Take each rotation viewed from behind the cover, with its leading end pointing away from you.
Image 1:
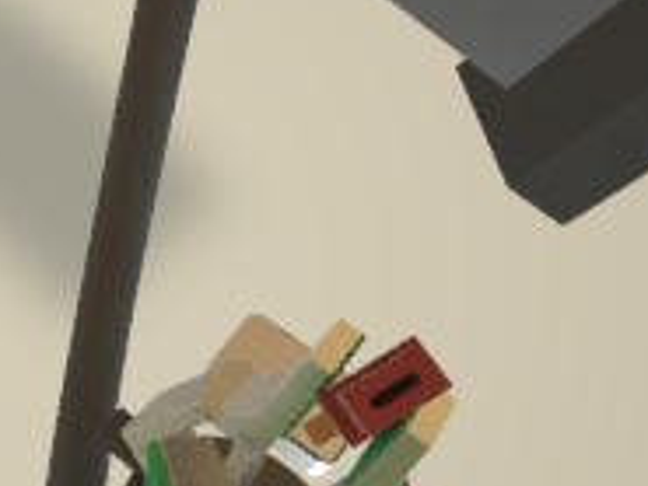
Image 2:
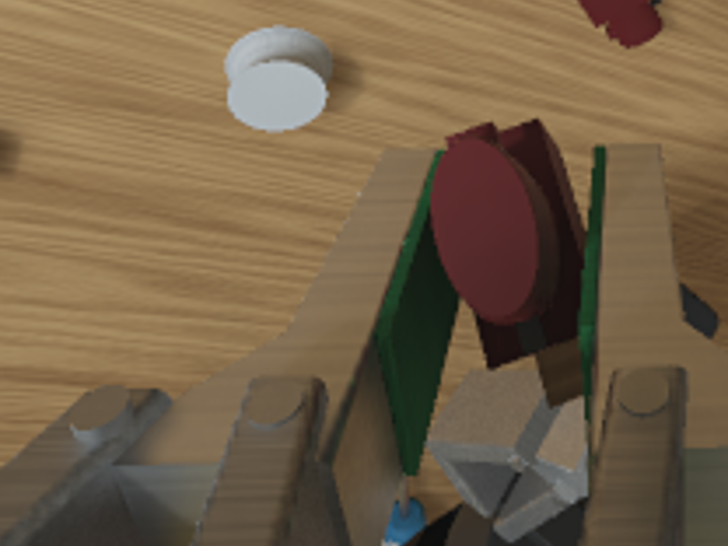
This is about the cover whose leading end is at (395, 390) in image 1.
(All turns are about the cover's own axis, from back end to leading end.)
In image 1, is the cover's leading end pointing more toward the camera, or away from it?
toward

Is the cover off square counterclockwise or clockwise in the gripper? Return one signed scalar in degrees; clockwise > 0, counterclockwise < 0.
-18
